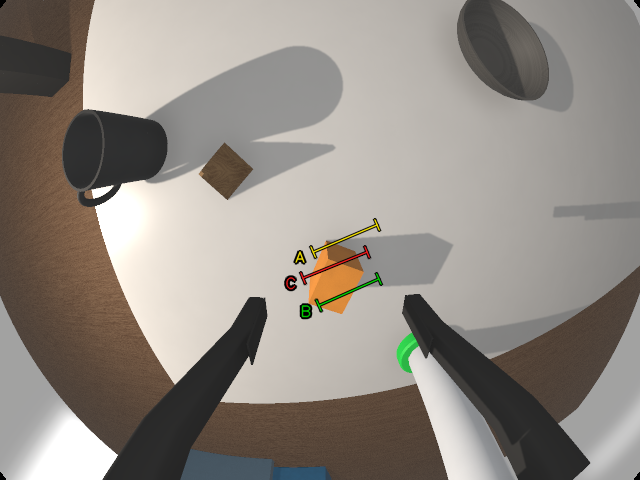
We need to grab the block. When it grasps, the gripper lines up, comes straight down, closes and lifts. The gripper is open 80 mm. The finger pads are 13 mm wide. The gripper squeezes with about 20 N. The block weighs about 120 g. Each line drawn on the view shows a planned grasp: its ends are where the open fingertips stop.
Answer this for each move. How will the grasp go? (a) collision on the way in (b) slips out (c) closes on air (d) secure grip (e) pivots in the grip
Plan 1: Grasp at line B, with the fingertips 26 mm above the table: b
